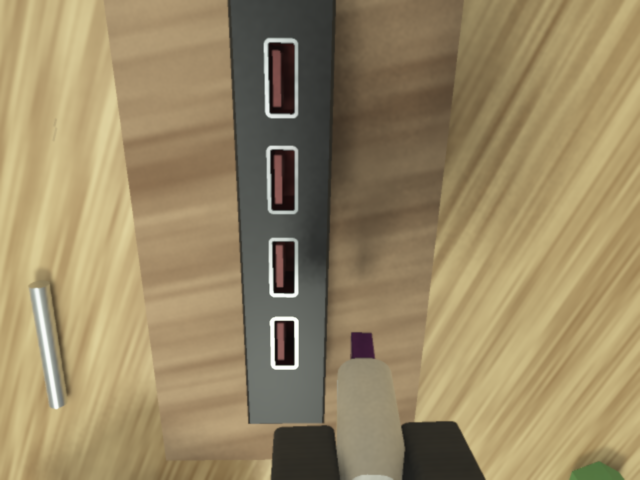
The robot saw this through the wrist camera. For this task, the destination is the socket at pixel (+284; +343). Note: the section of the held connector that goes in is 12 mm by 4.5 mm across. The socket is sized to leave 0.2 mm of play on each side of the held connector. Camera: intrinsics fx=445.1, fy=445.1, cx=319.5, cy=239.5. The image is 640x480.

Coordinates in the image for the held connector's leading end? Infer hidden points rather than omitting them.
(360, 355)

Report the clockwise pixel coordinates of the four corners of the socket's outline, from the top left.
(273, 319), (295, 319), (295, 366), (274, 366)

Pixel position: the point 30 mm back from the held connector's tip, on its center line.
(369, 472)

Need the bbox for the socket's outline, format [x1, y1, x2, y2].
[273, 319, 295, 366]

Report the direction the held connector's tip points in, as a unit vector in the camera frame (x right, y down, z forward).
[0.04, -0.35, 0.94]

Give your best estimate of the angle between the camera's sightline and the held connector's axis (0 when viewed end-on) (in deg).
35°

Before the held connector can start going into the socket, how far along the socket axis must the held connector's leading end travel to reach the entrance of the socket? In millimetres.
5.0 mm

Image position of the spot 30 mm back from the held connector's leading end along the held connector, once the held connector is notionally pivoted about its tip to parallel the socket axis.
(382, 472)

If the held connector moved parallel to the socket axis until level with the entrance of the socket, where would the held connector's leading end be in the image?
(358, 342)

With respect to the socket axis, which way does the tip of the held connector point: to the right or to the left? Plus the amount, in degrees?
right, 4°

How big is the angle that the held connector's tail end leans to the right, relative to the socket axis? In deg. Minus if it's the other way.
-4

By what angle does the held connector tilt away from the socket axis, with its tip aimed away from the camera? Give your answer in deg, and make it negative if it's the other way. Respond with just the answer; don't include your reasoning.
0

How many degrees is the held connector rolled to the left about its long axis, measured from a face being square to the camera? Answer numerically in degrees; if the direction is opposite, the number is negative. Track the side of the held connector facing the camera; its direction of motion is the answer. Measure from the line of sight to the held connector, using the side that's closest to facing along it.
-6

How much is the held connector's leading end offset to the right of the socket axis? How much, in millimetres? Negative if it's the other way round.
16.6
